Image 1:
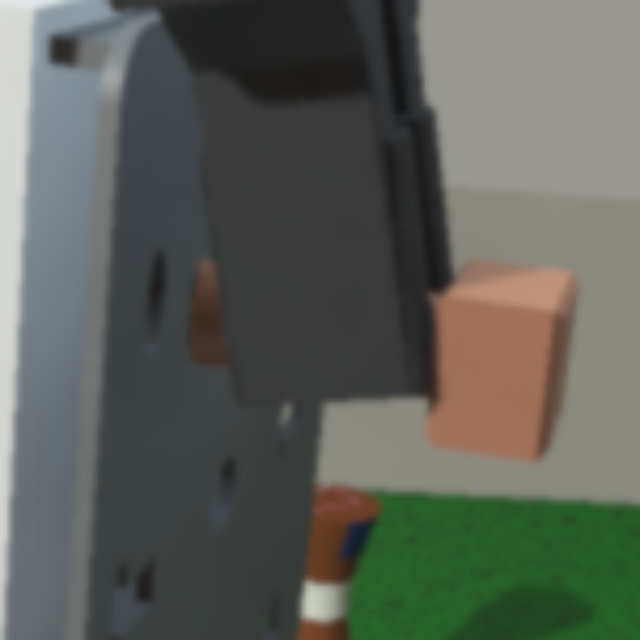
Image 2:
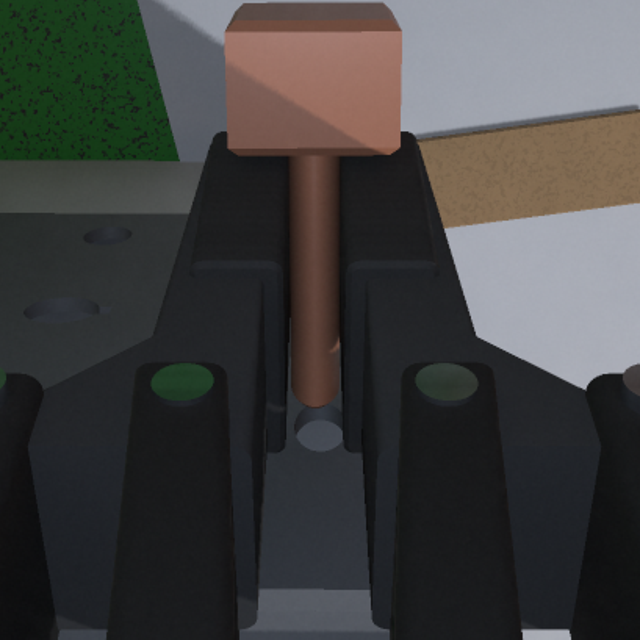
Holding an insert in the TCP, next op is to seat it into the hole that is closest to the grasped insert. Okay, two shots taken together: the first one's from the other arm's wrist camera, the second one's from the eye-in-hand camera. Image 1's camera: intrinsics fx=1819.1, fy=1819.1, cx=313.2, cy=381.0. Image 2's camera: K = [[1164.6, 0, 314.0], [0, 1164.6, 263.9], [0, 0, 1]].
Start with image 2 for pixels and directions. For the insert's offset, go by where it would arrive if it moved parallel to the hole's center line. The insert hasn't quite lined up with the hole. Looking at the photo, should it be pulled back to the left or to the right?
It should be pulled back to the right.
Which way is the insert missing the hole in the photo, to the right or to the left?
It's missing it to the left.
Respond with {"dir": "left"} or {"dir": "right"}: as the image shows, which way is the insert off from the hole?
{"dir": "left"}
